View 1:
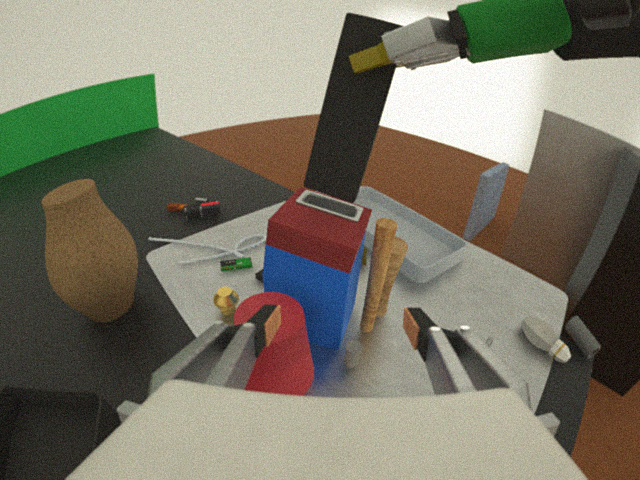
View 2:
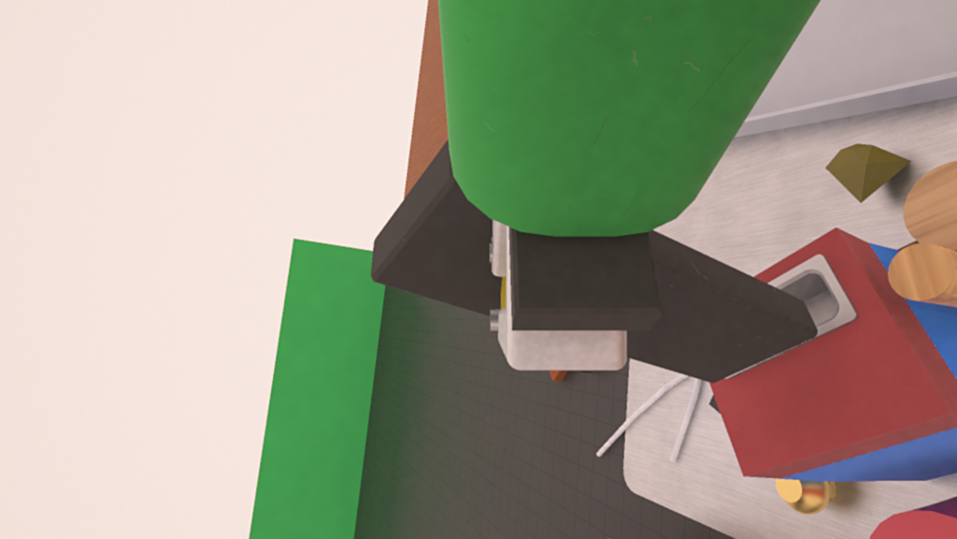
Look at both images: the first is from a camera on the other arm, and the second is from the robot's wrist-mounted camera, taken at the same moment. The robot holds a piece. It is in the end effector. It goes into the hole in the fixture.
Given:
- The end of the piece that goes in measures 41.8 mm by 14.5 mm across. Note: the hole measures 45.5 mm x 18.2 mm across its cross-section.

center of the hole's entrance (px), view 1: (330, 204)
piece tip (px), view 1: (329, 192)
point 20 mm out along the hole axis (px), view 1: (335, 183)
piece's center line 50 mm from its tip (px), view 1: (346, 131)
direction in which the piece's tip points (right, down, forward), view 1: [-0.23, 0.83, 0.51]
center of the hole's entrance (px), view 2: (769, 319)
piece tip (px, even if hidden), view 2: (755, 343)
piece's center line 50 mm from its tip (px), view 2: (656, 306)
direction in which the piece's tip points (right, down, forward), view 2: [0.84, 0.29, 0.46]
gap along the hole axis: 17 mm
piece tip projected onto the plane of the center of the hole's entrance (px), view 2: (783, 350)
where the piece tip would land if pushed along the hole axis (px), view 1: (325, 210)

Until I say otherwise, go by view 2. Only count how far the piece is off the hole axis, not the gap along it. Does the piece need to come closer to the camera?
No.

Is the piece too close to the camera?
Yes.

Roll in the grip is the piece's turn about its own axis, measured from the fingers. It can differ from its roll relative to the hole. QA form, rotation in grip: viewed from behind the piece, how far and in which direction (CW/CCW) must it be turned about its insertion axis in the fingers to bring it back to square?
9° CW

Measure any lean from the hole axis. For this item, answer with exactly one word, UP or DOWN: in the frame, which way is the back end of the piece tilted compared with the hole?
UP

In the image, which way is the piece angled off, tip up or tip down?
Tip down

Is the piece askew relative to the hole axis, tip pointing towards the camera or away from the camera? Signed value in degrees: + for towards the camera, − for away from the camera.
1

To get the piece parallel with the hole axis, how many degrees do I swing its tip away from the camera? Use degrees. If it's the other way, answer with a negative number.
1
